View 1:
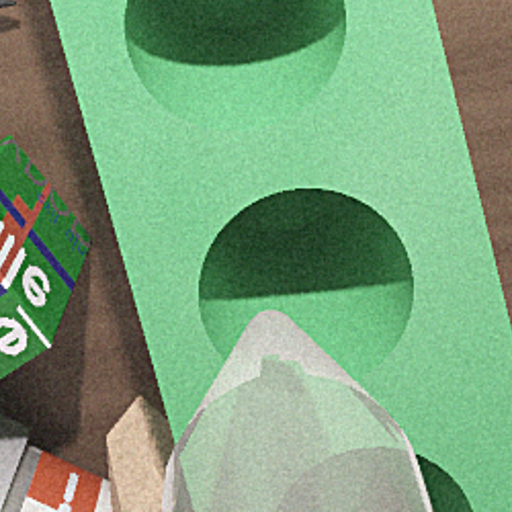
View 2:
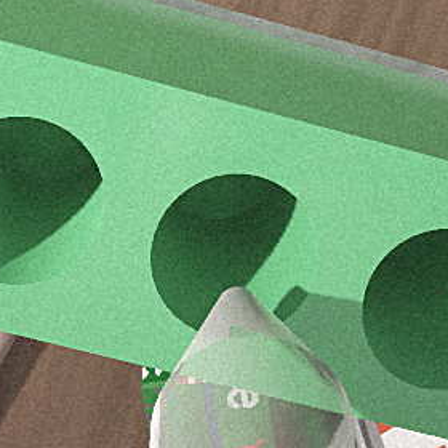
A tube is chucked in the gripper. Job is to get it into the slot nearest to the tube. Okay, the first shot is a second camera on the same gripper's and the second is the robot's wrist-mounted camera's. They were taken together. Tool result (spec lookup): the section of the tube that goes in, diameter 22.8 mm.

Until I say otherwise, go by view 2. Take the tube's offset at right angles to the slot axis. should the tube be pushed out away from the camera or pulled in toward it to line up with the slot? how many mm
pulled in toward the camera, 5.0 mm
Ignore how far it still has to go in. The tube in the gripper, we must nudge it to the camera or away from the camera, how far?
To the camera, 5.0 mm.
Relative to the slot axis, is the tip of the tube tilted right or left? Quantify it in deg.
2° right
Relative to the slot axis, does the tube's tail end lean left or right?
Left
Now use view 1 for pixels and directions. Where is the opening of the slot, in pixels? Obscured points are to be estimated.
(306,291)
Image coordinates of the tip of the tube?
(271,334)
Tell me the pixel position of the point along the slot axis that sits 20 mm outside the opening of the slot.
(339,441)
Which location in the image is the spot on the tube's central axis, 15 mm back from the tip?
(285,447)
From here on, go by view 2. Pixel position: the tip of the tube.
(237,306)
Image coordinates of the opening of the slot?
(235,256)
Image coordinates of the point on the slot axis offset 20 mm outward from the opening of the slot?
(255,363)
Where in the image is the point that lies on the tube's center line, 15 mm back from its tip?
(247,393)
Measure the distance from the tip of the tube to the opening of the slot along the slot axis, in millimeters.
3.4
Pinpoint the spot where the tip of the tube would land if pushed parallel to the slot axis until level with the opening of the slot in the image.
(234,290)
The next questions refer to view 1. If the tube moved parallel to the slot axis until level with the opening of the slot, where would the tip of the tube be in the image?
(267,313)
